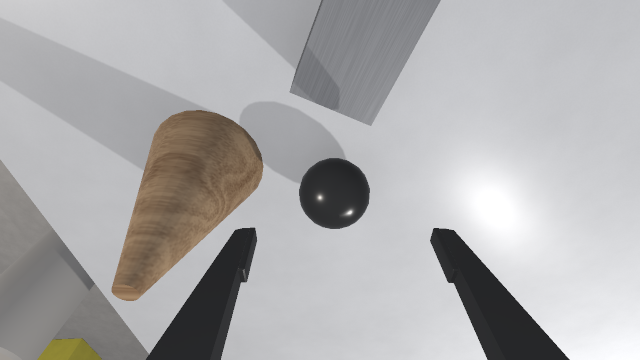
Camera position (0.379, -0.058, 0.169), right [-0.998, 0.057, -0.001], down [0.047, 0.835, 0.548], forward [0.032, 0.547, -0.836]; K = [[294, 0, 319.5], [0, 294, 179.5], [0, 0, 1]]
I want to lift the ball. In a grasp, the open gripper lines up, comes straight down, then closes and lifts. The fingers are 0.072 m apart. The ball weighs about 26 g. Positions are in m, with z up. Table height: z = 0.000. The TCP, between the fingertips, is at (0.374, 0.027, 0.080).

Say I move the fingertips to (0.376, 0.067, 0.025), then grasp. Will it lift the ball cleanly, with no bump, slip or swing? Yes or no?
No

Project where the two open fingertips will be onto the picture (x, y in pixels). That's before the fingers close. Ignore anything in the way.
(279, 219) and (392, 219)

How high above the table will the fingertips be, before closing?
0.025 m
